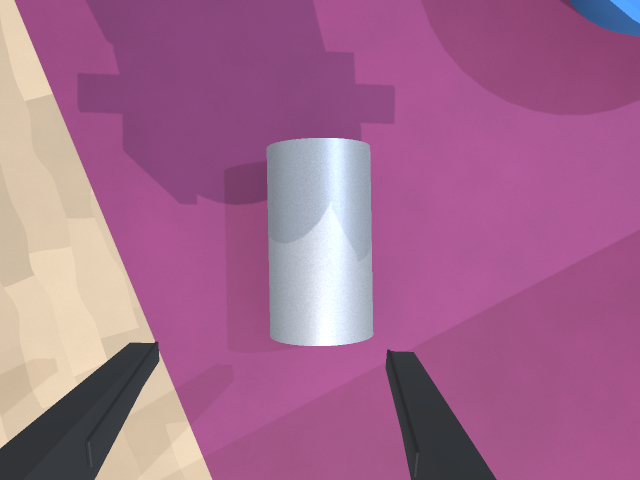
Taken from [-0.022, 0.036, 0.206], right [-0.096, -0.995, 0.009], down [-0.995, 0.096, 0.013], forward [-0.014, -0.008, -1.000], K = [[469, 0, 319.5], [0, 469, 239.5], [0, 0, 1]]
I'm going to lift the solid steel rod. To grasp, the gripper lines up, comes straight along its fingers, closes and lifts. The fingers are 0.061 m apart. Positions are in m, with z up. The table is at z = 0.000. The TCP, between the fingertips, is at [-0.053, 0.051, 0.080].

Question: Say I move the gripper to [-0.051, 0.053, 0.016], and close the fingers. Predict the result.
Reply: A finger hits the solid steel rod on the way in.

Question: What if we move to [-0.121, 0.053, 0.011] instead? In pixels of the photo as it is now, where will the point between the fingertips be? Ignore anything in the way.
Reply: [299, 473]
